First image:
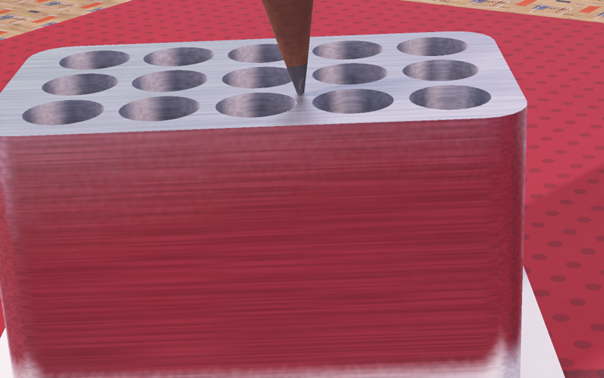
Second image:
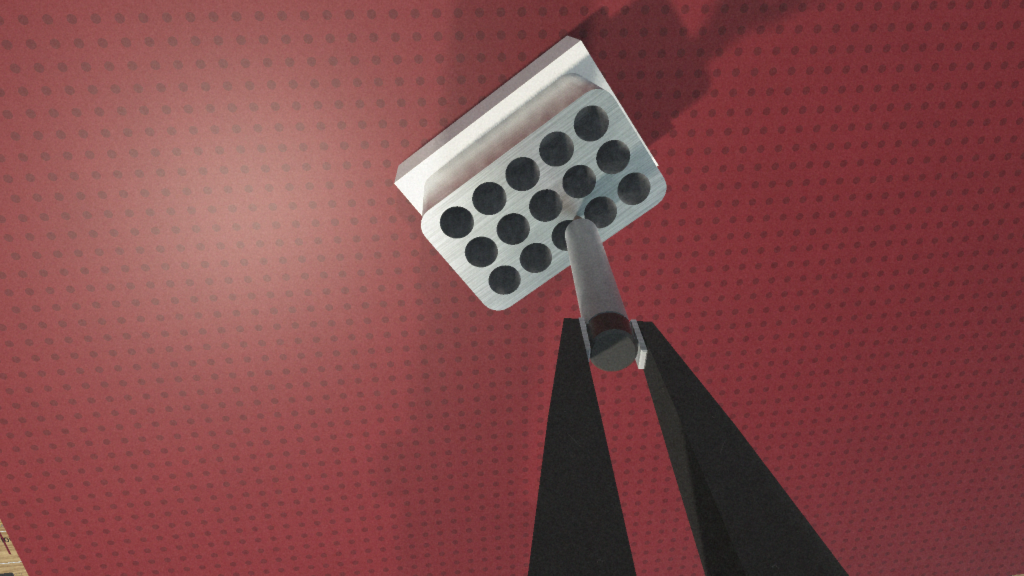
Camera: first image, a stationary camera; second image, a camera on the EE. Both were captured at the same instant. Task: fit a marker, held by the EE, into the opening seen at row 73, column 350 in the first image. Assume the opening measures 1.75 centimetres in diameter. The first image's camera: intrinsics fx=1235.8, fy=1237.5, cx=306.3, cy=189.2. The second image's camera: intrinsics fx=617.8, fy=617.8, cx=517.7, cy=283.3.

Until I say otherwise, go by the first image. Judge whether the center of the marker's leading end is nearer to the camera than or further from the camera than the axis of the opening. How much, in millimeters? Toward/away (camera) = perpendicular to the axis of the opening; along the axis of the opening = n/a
15 mm nearer

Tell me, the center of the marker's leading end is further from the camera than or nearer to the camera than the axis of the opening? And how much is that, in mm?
15 mm nearer

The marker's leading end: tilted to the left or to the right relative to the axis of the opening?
Right

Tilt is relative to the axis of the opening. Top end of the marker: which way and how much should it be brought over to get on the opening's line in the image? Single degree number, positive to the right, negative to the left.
5°

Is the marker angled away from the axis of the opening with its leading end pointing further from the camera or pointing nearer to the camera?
Nearer

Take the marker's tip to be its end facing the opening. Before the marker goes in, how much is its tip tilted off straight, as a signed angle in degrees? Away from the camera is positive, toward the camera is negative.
-4°

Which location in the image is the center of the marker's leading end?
[300, 93]

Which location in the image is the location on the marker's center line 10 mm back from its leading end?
[294, 48]

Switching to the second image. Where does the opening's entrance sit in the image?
[579, 181]

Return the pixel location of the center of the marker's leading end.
[576, 216]

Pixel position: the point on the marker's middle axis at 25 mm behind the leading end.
[581, 233]

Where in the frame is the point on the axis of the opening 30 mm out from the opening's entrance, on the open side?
[592, 199]

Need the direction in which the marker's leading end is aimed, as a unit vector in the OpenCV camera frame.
[0.00, -0.42, 0.91]

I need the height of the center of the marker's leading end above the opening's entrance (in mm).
0

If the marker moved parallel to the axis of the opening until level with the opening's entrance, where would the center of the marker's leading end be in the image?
[576, 216]

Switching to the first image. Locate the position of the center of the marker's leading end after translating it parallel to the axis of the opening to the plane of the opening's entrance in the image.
[300, 94]

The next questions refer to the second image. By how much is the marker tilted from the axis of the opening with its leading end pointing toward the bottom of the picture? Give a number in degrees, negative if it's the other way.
0

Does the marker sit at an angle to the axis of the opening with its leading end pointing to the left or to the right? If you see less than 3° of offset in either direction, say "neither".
Right

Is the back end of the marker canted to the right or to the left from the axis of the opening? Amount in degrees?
6° left
